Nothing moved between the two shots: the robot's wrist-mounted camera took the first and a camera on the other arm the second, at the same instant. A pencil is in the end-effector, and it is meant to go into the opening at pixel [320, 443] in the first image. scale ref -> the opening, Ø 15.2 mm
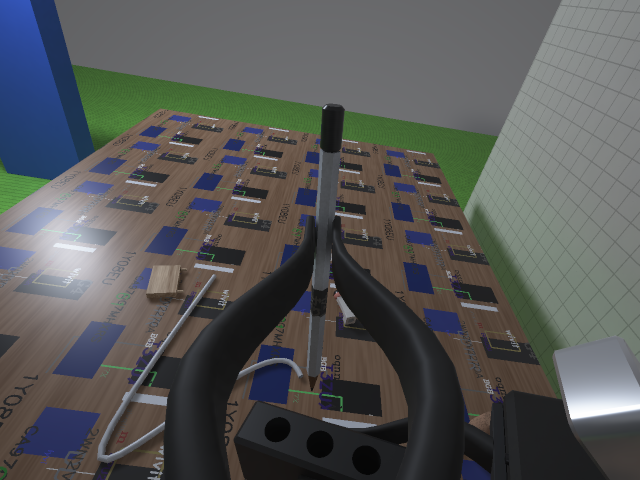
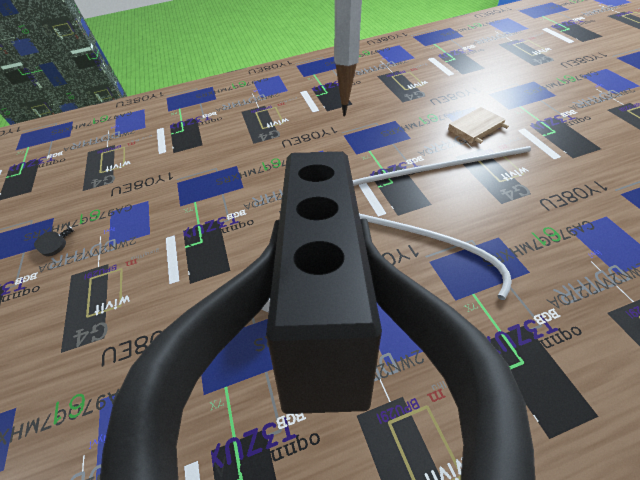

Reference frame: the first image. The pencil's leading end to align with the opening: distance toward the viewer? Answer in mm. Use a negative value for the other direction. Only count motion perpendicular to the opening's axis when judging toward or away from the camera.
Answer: 11.5
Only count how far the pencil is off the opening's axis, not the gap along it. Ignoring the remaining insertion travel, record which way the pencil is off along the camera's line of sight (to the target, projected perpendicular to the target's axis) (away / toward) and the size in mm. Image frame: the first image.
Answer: Away, 11.5 mm
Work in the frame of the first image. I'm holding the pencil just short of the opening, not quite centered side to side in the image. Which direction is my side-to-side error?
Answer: Leftward.
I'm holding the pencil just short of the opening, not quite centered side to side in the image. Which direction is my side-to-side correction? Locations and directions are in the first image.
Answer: Rightward.
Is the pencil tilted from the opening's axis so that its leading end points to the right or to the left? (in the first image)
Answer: Left
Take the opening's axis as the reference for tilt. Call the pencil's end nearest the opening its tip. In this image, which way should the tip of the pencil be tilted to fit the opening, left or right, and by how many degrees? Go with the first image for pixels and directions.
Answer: Right, 6 degrees
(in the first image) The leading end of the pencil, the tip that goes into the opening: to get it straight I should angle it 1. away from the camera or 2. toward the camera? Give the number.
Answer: 2
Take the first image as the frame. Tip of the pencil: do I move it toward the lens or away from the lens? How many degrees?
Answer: Toward the lens, 3°
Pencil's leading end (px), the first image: (311, 390)
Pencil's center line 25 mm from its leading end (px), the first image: (314, 359)
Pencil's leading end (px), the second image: (344, 115)
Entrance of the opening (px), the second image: (317, 207)
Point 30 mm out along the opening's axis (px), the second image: (314, 124)
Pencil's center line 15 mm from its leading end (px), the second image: (346, 65)
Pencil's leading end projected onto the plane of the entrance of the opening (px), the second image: (342, 196)
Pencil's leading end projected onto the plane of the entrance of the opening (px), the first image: (314, 424)
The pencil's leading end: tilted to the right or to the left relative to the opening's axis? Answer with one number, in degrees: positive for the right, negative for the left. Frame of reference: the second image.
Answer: 0
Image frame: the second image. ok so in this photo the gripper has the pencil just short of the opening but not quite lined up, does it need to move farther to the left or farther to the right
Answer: farther to the left
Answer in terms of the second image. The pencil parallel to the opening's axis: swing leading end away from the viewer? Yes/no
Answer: No
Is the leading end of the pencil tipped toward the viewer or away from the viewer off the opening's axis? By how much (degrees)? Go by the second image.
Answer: 6° away
